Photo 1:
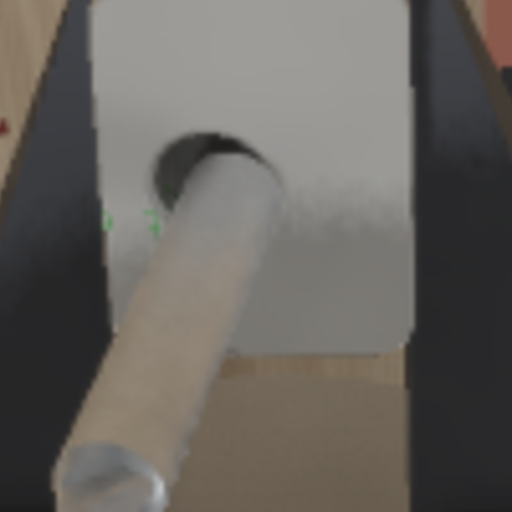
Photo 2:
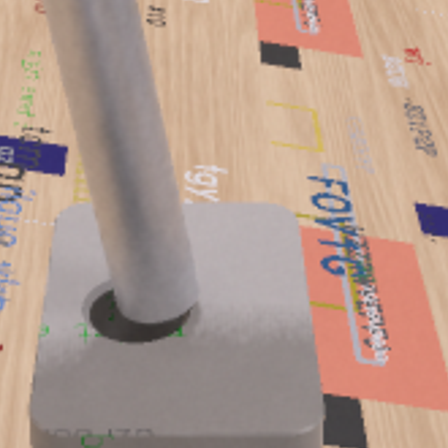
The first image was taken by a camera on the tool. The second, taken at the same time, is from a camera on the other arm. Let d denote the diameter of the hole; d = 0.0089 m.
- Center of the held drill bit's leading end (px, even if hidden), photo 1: (235, 190)
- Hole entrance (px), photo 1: (208, 184)
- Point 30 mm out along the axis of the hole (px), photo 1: (194, 397)
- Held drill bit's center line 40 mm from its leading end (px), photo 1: (112, 481)
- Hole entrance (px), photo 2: (136, 307)
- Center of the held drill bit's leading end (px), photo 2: (160, 302)
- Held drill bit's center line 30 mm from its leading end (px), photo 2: (93, 16)
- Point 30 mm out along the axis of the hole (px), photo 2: (132, 18)
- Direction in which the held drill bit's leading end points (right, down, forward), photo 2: [0.18, 0.90, 0.40]
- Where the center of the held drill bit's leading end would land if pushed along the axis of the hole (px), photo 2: (160, 308)
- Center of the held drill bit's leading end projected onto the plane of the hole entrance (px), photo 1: (235, 185)

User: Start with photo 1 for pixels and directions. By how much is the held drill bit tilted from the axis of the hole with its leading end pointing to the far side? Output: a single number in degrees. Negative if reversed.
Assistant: -1

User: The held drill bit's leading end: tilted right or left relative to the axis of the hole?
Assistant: Right

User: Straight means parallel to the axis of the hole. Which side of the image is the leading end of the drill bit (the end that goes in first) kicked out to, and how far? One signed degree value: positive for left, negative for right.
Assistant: -11°

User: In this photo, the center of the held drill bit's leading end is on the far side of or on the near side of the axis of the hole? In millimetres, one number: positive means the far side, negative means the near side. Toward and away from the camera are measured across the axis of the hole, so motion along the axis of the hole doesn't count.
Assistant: -0.1
